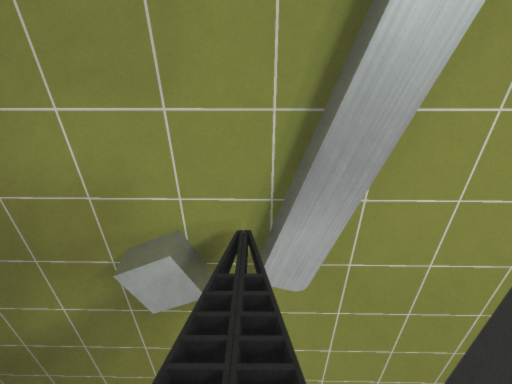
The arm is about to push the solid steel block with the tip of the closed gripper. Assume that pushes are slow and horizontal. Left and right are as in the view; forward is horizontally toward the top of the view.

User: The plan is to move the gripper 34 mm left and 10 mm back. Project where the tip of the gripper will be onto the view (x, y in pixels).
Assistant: (170, 252)

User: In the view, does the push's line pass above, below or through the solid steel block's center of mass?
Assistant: Above it

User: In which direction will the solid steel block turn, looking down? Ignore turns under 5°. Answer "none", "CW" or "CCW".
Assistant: CCW

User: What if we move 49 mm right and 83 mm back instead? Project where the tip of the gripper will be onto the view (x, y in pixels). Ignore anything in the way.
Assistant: (331, 343)

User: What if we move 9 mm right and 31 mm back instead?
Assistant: (263, 283)
